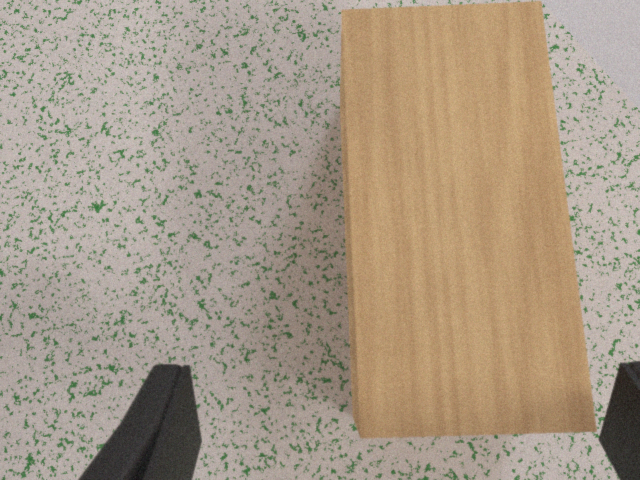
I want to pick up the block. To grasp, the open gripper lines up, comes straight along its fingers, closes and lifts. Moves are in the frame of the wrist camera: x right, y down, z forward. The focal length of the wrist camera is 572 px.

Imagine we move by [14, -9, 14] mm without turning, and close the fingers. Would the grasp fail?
No.
